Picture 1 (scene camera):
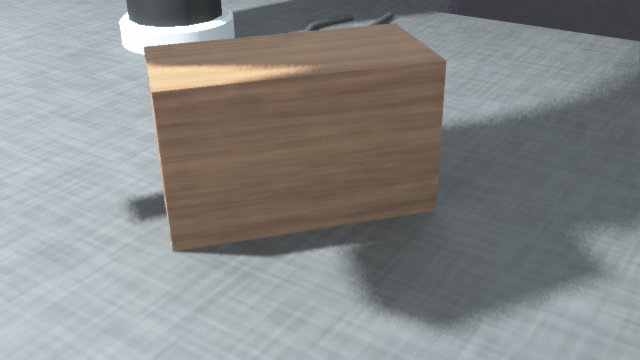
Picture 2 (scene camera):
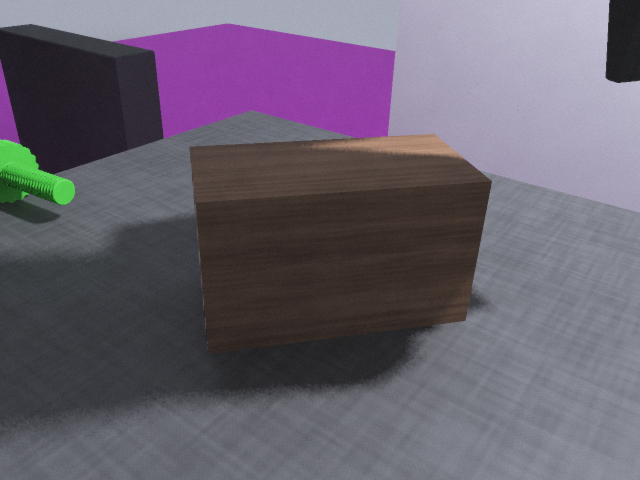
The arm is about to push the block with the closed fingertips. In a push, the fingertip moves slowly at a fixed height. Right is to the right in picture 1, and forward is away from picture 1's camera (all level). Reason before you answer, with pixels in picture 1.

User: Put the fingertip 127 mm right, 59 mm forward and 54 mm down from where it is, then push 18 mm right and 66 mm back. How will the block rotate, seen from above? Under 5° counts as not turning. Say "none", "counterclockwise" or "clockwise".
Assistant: Center of mass: (291, 129)
Path: (334, 25) to (376, 65)
Looking along the push, its line passes 40 mm left of the center of mass.
Pushing on the left turns it clockwise.
Answer: clockwise
